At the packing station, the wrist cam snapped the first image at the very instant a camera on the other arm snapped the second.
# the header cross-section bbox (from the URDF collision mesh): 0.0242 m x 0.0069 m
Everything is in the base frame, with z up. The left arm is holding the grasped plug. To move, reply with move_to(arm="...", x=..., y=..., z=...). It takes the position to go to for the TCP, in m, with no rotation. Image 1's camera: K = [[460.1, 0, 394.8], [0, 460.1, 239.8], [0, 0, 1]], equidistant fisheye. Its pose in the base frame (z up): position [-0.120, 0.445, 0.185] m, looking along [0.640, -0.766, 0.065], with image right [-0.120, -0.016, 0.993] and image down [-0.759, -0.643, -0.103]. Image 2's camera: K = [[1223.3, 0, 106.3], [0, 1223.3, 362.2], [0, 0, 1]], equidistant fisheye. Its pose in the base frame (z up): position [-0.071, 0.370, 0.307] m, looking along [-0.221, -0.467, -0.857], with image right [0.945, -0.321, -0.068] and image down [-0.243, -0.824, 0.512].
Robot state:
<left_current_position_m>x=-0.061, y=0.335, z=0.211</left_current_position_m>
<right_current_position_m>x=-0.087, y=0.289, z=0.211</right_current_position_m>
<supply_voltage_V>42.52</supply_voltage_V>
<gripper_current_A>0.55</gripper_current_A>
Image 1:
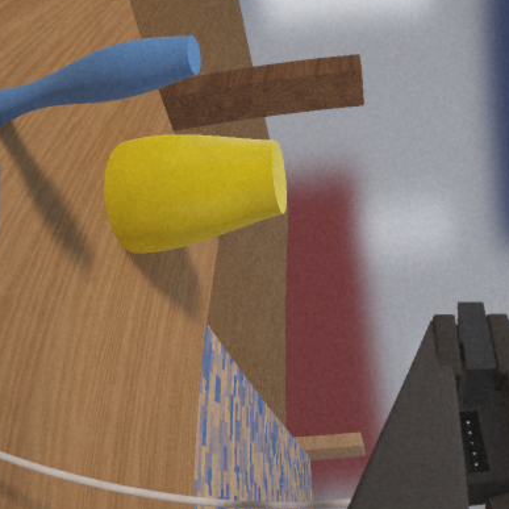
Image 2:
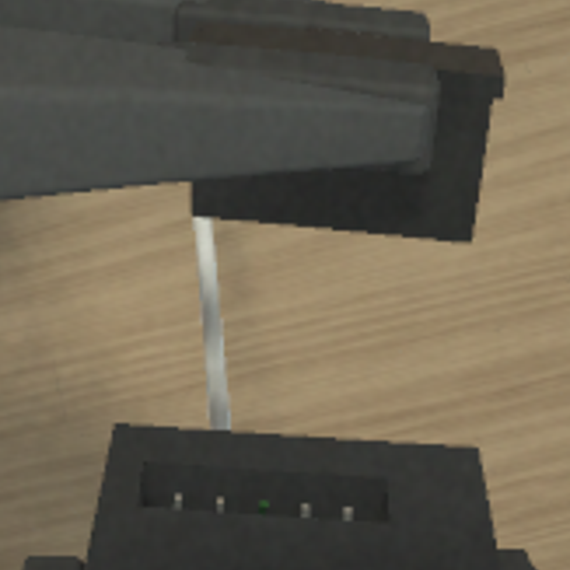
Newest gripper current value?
0.55 A
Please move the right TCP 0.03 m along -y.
move_to(arm="right", x=-0.087, y=0.259, z=0.211)
